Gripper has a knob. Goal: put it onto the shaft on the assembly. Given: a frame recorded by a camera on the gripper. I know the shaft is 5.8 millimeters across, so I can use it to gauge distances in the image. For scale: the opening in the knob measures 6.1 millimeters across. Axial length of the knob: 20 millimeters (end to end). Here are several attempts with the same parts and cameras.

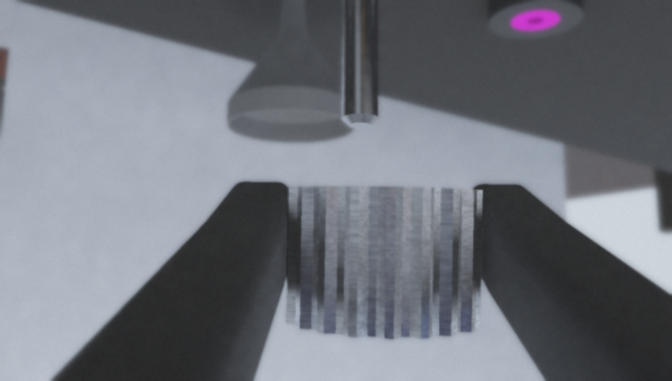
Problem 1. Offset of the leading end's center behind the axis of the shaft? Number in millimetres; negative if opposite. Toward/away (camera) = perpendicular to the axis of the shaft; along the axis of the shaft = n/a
-2.2
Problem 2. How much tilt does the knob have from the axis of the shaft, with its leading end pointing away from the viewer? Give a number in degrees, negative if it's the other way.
-9

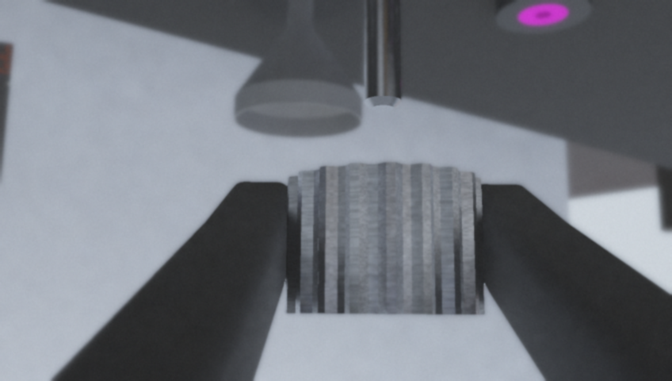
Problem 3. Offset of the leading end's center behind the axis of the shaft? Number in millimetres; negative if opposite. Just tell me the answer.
0.0
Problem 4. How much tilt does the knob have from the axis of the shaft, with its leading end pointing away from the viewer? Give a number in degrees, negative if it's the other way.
0

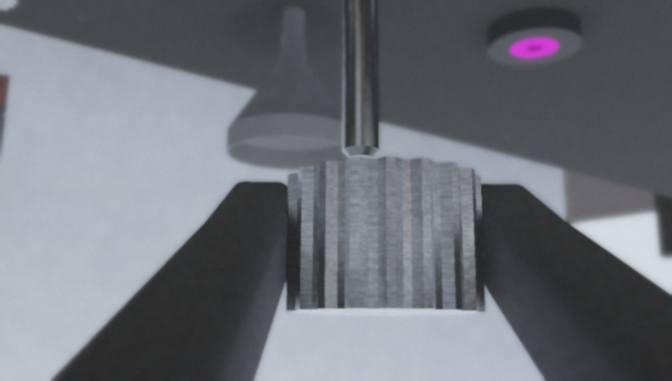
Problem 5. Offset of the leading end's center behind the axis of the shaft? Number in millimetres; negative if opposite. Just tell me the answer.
-1.1
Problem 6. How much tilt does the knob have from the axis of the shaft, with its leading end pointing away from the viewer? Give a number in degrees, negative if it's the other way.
0

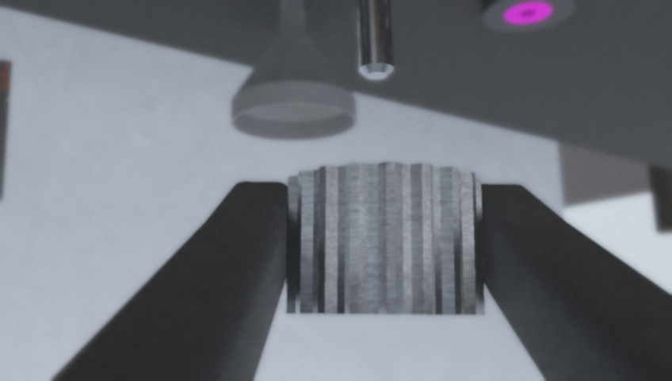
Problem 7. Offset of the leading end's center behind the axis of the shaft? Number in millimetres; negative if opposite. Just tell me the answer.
-6.0
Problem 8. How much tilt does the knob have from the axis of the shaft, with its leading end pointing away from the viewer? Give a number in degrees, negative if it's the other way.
-1

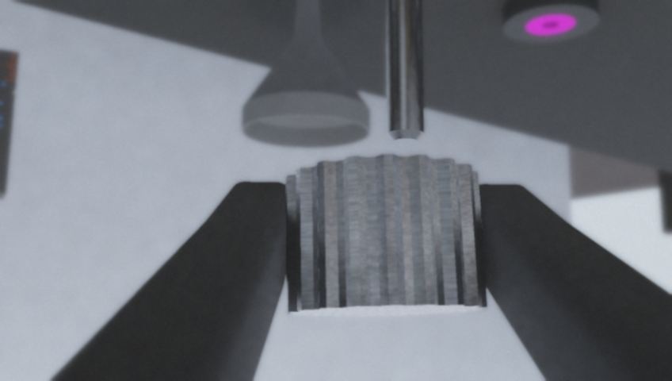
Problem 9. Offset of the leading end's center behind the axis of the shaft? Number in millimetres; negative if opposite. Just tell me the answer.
-0.4
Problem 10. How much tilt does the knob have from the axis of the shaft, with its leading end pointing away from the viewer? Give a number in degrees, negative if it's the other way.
3

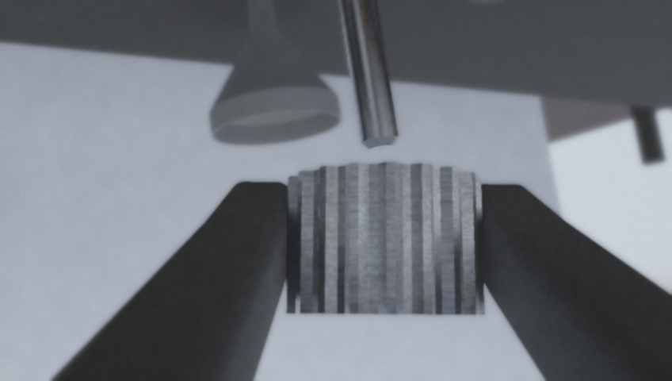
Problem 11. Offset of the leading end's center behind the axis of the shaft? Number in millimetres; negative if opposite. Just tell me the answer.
3.2
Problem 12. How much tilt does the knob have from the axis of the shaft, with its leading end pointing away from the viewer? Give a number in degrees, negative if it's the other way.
3

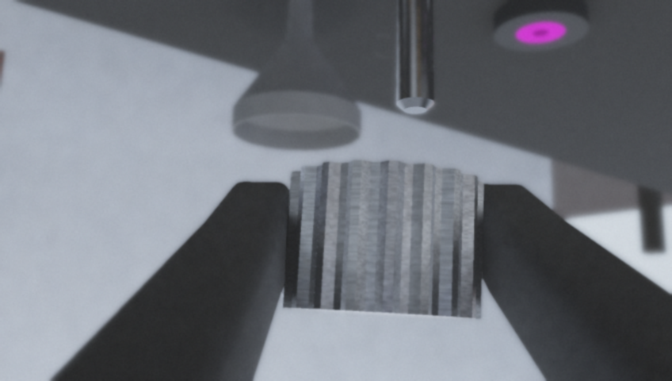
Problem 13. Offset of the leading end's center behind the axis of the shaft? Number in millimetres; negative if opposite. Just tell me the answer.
2.0
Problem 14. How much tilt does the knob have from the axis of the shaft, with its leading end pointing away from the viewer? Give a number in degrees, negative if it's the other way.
-1

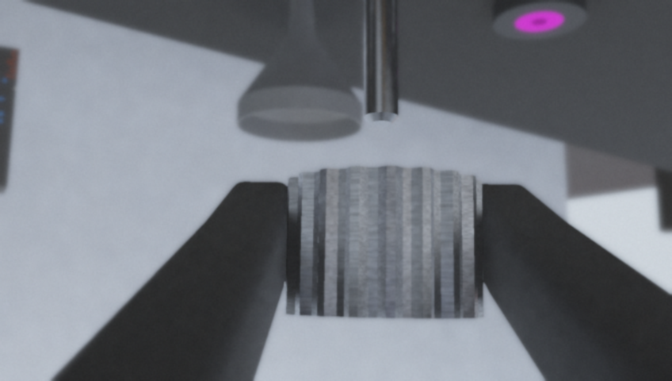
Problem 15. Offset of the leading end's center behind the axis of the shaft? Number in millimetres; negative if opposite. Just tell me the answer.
-7.6
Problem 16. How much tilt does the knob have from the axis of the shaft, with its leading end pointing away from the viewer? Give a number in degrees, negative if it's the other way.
-1
